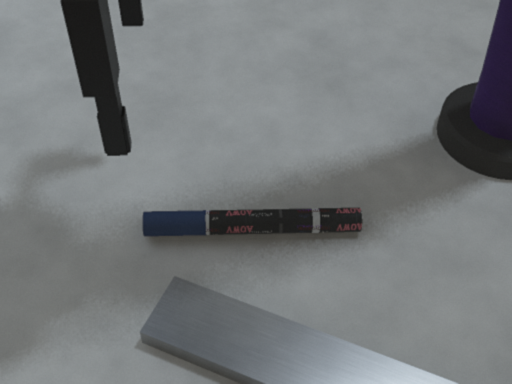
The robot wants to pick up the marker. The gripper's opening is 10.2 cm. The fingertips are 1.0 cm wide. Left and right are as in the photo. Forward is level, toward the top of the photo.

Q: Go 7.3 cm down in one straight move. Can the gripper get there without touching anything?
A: Yes.
